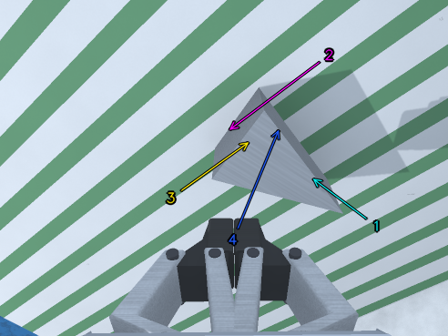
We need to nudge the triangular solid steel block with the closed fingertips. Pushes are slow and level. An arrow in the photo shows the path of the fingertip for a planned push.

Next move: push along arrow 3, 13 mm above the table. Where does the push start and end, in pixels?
From (181, 190) to (247, 143)

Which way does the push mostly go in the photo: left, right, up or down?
right

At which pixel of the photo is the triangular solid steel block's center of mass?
(271, 154)

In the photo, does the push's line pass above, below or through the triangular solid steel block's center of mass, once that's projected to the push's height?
Above it

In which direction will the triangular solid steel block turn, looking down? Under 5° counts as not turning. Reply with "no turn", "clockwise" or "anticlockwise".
clockwise
